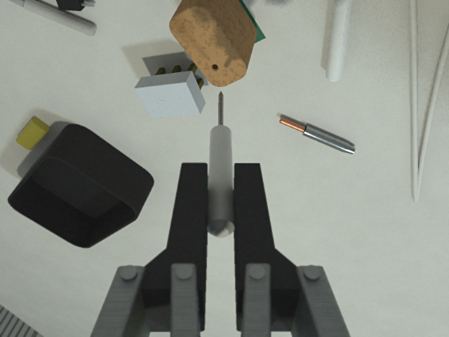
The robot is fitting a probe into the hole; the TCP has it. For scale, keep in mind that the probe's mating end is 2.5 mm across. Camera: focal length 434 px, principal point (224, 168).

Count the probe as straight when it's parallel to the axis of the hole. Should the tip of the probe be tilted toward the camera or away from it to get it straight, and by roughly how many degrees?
Toward the camera, 7°
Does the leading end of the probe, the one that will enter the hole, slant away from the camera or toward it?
away
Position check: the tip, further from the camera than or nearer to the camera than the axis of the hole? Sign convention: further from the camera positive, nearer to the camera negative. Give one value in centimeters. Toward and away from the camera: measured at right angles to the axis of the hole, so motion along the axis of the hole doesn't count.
0.03
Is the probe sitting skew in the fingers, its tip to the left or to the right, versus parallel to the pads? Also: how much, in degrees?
0 degrees
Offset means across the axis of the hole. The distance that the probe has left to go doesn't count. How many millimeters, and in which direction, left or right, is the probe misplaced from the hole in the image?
7.0 mm, right
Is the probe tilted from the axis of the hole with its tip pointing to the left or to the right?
left
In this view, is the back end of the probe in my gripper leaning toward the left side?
No
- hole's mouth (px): (214, 67)
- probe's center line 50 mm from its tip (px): (220, 156)
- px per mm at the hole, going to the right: 1.9
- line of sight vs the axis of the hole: 35 degrees
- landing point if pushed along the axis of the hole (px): (227, 72)
